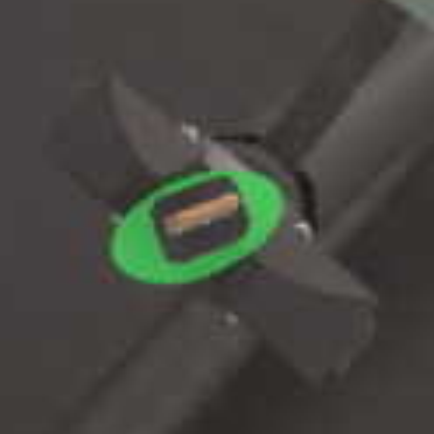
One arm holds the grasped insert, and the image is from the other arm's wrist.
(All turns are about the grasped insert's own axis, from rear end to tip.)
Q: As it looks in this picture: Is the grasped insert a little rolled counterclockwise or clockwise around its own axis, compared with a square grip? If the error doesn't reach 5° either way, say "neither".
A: clockwise
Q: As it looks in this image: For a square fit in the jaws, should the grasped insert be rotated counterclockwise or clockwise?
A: counterclockwise
